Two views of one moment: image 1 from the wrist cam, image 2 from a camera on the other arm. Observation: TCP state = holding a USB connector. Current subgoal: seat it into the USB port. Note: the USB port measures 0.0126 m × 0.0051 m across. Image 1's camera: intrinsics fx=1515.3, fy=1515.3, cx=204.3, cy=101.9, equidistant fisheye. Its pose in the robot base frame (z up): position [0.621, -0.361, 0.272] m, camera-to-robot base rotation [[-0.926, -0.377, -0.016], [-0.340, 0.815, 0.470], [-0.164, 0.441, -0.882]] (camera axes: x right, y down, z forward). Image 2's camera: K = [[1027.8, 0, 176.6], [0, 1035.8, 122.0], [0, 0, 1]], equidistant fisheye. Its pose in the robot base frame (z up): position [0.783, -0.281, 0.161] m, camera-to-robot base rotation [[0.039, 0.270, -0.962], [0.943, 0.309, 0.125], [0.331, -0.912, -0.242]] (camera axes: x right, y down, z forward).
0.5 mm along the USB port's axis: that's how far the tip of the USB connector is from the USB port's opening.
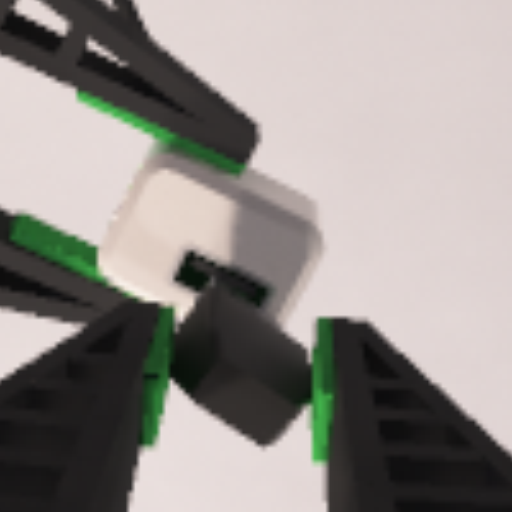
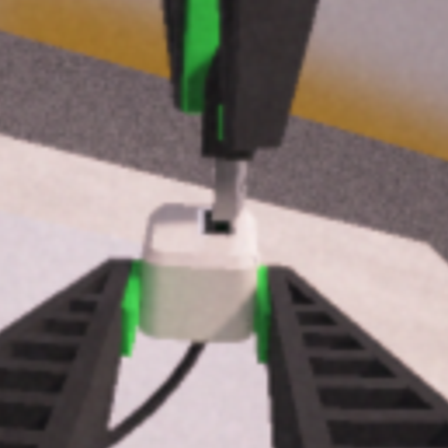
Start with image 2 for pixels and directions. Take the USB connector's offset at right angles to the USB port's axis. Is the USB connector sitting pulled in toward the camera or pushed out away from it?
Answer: Pushed out away from the camera, 4 mm.

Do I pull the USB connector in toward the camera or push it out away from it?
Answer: Pull it in toward the camera, 4 mm.

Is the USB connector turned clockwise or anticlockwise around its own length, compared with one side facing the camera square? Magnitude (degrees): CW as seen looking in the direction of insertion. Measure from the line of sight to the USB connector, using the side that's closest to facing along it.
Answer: Clockwise, 8°

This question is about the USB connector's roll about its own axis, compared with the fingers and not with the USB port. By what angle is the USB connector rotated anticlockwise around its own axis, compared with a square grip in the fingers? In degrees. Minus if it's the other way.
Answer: -32

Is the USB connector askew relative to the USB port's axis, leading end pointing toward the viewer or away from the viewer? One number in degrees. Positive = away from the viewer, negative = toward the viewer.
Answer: -3
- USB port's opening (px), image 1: (221, 284)
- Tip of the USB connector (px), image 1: (238, 312)
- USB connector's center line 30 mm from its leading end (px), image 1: (243, 398)
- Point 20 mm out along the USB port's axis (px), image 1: (213, 333)
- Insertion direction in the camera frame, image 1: [0.06, -0.18, 0.98]
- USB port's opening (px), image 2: (216, 222)
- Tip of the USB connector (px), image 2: (228, 212)
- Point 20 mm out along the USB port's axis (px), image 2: (222, 117)
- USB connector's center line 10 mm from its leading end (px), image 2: (231, 161)
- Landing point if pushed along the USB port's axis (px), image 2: (228, 215)
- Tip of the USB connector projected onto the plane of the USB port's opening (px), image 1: (238, 310)
